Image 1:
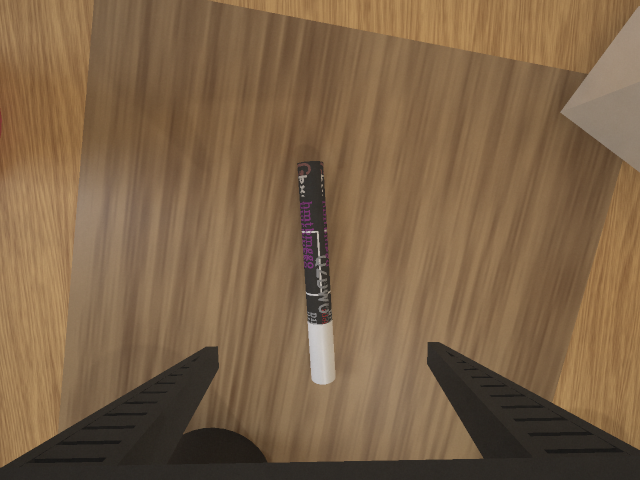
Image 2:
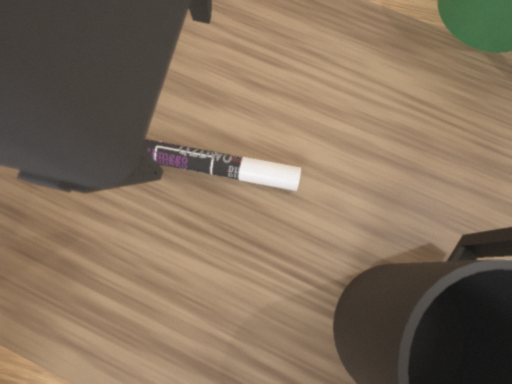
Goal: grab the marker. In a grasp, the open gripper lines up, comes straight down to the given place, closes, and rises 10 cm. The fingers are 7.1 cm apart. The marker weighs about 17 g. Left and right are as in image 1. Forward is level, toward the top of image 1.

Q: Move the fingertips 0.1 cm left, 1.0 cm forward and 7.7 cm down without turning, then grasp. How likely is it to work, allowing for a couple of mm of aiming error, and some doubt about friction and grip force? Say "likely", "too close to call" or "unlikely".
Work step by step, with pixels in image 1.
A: Open fingertips: (259, 275) and (379, 272)
Their height above the table: 2.2 cm
Way in: clear.
Between the pads: nothing. They close 0.6 cm short of it.
Answer: unlikely

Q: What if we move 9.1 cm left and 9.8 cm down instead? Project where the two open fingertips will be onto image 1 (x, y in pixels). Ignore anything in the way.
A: (131, 282) and (237, 280)

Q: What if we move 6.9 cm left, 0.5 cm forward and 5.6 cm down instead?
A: (122, 293) and (257, 290)
